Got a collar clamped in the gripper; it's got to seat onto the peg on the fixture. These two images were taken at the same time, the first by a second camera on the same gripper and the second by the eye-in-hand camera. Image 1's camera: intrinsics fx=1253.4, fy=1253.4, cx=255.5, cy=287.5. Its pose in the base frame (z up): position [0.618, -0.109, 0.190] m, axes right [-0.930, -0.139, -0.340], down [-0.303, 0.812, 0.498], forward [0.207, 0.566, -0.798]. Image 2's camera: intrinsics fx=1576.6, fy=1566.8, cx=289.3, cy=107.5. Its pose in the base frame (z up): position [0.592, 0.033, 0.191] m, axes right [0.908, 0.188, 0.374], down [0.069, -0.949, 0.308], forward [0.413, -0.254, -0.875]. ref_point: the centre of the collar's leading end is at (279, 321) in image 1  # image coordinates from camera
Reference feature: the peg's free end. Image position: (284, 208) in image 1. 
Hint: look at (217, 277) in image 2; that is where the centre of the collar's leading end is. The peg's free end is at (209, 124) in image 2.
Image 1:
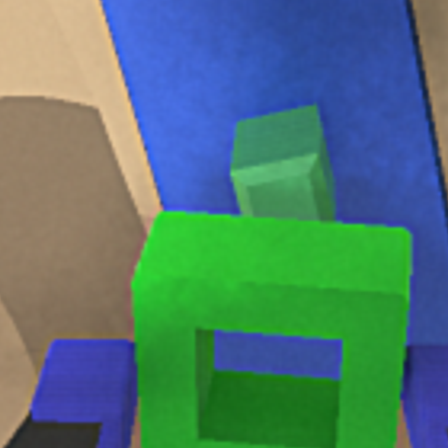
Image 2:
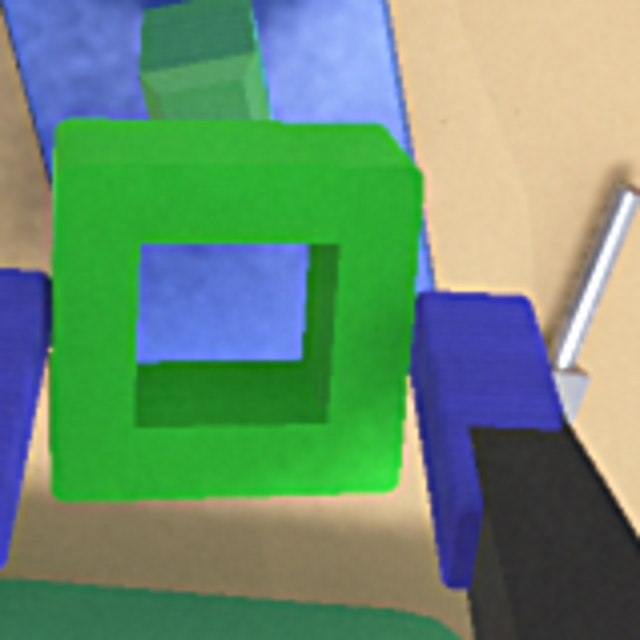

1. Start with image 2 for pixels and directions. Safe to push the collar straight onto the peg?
Not yet. Tilt the collar's rear end 6 degrees left and 7 degrees to the far side, pivoting on its leading end. Twist it 15 degrees counterclockwise, as seen from its rear end. Then guide it straight on.
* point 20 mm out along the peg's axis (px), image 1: (282, 269)
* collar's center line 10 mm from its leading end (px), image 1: (270, 373)
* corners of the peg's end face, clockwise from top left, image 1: (246, 186), (308, 173), (321, 230), (260, 242)
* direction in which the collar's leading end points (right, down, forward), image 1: [0.12, -0.57, 0.81]
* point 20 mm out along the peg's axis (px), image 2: (212, 204)
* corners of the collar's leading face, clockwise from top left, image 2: (53, 117), (390, 121), (367, 423), (47, 430)
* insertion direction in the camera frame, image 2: [-0.06, -0.39, 0.92]
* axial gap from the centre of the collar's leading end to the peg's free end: 3.46 cm
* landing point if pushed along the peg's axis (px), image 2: (210, 125)
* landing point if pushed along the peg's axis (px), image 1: (283, 207)
